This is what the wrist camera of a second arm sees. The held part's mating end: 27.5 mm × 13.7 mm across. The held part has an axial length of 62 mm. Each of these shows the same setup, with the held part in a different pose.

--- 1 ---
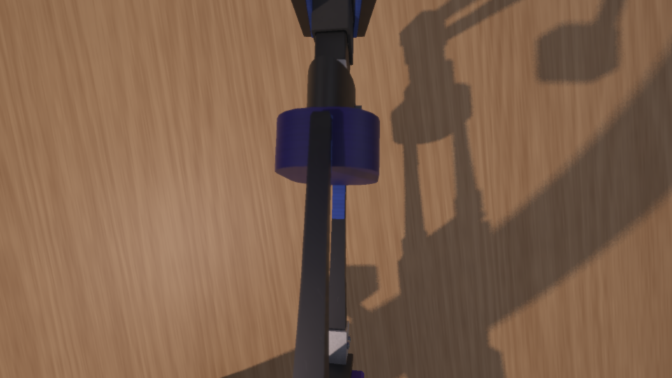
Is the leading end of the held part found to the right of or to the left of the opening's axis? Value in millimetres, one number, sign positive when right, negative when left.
0.0

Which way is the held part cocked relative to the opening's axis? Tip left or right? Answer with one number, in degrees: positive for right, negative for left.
1

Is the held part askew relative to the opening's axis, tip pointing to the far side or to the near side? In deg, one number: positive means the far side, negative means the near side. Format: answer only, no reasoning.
0
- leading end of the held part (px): (334, 49)

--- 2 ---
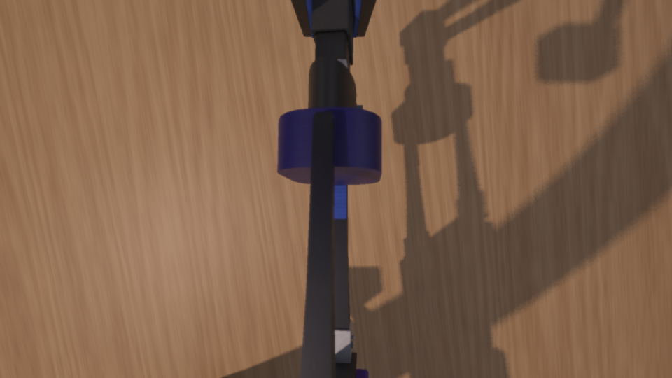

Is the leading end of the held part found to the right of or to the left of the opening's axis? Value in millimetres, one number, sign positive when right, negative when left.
0.1

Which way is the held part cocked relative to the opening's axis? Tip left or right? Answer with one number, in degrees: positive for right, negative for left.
0

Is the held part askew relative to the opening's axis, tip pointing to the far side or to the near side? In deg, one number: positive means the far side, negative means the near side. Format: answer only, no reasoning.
0
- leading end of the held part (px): (334, 49)

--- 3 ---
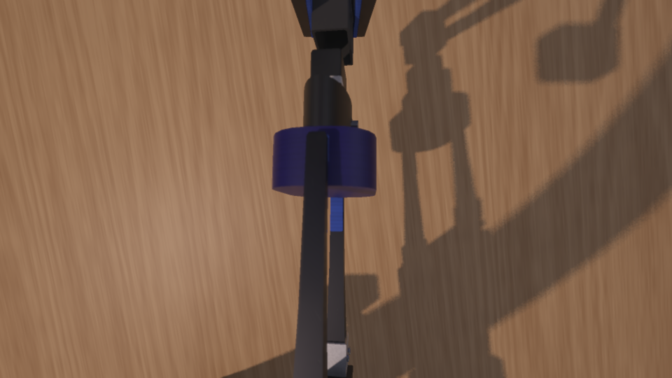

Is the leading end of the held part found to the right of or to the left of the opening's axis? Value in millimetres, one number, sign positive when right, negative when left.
-1.8

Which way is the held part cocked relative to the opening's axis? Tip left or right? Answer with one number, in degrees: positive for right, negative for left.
0

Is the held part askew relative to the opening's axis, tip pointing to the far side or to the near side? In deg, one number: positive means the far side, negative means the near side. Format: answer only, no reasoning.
0
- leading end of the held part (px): (330, 64)

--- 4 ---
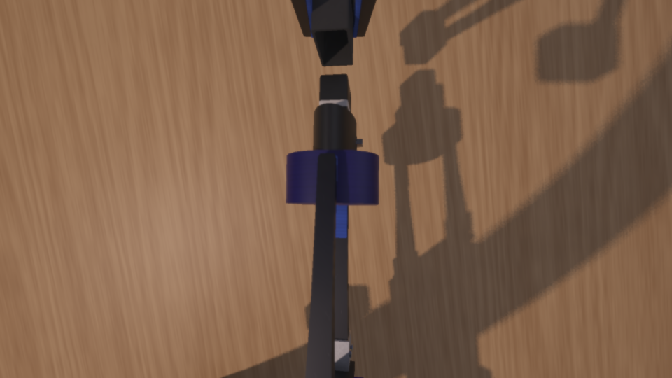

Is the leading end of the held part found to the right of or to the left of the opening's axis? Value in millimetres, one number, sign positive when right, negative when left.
1.5

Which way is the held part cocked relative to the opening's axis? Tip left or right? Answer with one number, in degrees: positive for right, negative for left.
0

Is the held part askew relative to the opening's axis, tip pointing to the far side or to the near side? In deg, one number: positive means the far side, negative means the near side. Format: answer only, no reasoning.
-2
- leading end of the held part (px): (336, 85)

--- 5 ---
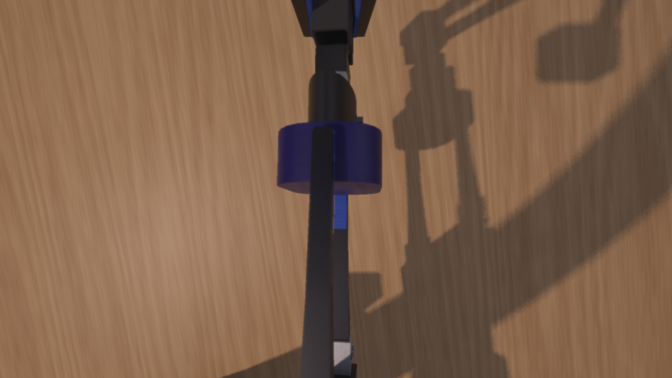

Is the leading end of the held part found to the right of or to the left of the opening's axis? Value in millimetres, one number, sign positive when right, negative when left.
0.2

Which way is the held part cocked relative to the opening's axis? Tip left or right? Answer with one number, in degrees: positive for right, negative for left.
0

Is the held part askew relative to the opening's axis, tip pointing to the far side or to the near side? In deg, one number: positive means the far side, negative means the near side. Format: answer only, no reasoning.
0
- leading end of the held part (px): (334, 60)
